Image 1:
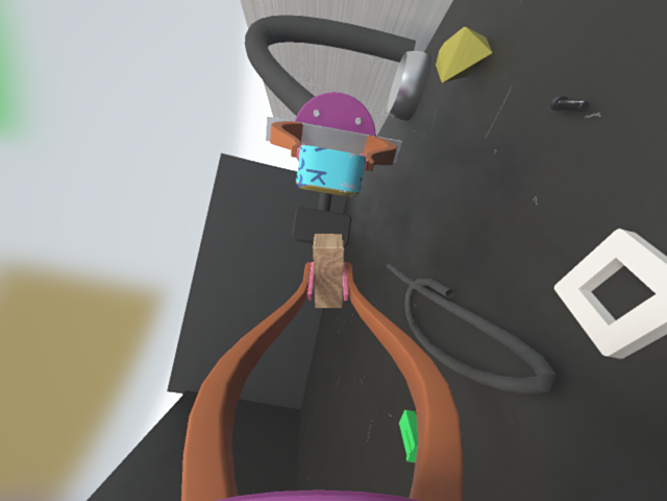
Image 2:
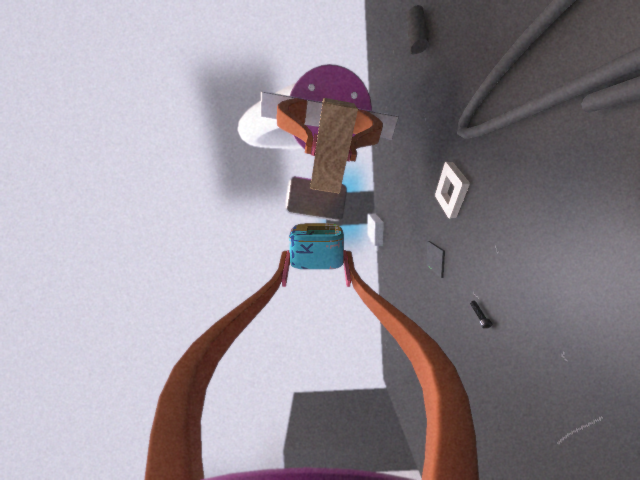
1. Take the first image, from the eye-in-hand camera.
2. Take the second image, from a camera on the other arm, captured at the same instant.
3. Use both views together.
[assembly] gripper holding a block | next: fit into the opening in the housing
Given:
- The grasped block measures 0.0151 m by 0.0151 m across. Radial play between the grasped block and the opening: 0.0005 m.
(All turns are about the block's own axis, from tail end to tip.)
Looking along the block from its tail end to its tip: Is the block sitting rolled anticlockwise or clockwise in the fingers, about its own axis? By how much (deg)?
0 degrees
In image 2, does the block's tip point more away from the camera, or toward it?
away
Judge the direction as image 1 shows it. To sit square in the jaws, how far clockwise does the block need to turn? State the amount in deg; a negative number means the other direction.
0
